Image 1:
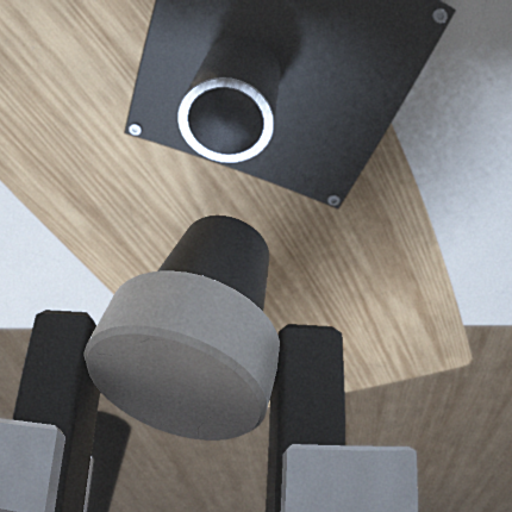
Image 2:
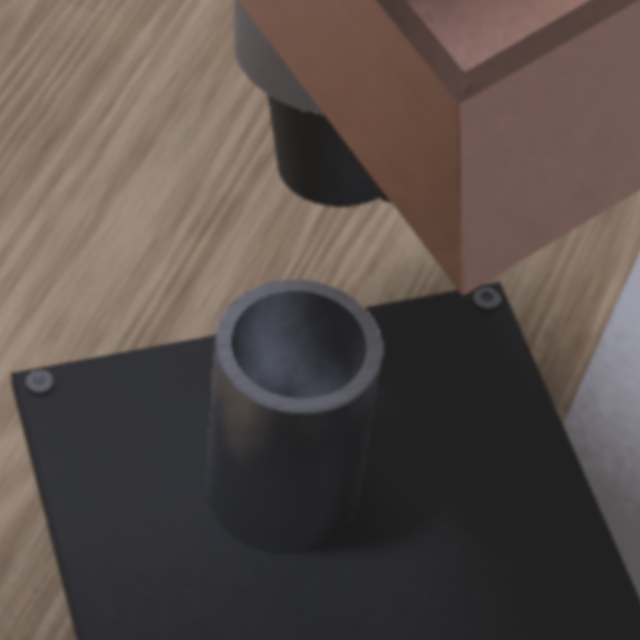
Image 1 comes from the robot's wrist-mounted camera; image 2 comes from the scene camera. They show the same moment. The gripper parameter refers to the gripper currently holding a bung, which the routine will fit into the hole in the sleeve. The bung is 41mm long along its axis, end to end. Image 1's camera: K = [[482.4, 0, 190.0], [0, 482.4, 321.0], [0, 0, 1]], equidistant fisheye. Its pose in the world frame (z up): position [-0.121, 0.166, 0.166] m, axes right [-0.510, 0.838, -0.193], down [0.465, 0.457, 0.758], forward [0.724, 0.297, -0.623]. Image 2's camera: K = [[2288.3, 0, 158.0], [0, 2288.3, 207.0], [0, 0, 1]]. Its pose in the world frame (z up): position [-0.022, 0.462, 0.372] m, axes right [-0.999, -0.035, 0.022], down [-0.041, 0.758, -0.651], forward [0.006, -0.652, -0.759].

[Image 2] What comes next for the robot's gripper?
Tilt the bung's back end 3° right and 5° to the near side, pivoting on its tip. Shift the bung 3.5 mm left and 8.6 mm to the far side. Then slide it straight in.

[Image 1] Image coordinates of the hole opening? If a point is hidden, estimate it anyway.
(225, 122)

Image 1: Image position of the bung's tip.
(226, 251)

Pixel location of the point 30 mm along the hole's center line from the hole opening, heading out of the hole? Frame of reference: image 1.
(211, 167)

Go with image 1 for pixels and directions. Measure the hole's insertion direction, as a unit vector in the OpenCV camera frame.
[0.19, -0.76, 0.62]

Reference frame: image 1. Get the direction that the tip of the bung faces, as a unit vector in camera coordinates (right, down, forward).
[0.29, -0.73, 0.61]

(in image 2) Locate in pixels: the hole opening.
(298, 343)

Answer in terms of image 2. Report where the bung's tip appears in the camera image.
(339, 164)

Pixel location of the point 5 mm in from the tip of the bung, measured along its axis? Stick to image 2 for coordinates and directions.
(340, 142)

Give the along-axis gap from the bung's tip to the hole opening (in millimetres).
62.5 mm

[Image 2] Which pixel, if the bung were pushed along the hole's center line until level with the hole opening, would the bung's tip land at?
(312, 380)

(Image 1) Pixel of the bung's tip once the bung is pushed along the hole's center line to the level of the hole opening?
(251, 131)
